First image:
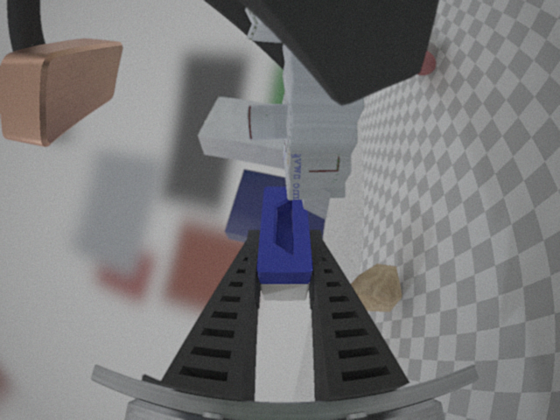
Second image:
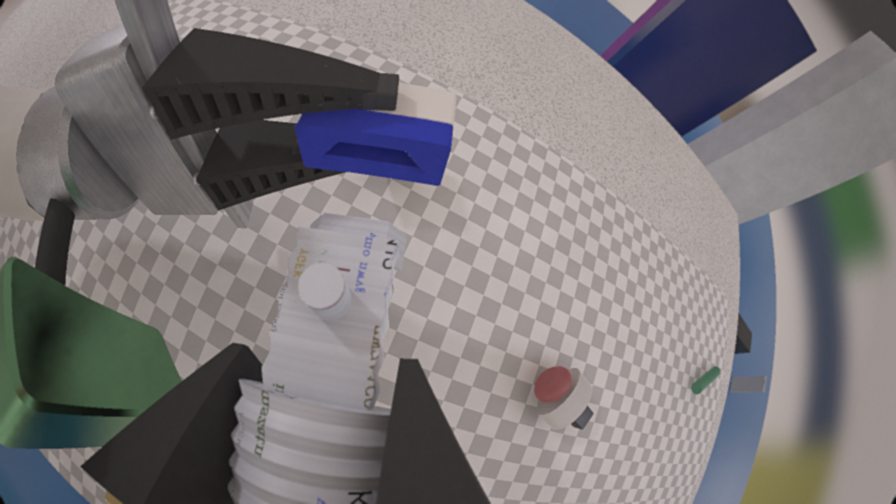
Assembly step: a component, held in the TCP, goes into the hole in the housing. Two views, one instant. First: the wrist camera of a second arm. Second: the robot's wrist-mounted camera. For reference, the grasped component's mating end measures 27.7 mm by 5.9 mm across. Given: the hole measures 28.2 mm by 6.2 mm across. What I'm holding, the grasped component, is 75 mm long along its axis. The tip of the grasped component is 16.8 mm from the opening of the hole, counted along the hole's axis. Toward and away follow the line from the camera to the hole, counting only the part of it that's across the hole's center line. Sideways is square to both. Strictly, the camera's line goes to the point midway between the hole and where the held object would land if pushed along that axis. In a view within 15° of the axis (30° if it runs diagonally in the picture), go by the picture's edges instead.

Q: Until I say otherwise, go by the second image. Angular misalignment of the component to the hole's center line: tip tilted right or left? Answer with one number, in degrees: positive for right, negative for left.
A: 1

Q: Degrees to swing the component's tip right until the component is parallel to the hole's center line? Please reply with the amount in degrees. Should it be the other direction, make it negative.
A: -1

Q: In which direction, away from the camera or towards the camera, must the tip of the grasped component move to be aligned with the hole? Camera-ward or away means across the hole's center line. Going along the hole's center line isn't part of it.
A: towards

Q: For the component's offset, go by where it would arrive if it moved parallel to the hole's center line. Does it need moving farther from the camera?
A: No.

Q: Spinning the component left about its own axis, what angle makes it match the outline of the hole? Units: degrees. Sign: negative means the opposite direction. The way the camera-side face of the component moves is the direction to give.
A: -3

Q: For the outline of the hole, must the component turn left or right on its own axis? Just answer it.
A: right
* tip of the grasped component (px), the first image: (309,188)
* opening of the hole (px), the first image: (284,222)
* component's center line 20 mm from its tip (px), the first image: (314,133)
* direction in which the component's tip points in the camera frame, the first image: [0.00, 0.69, 0.73]
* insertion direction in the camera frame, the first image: [0.00, 0.70, 0.71]
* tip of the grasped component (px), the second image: (356,222)
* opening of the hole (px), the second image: (370,155)
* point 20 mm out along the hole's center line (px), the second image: (353,217)
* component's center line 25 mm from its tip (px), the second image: (336,313)
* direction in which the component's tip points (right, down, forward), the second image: [0.09, -0.90, 0.43]
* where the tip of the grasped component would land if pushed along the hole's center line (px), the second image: (369,173)
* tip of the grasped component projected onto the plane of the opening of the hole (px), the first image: (305,223)

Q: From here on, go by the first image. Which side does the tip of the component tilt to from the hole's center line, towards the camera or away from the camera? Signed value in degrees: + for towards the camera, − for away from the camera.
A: -1

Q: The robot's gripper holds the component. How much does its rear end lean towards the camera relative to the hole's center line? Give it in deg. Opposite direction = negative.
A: 1

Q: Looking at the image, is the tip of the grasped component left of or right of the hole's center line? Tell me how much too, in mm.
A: 8 mm right

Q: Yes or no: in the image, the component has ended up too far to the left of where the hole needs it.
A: No
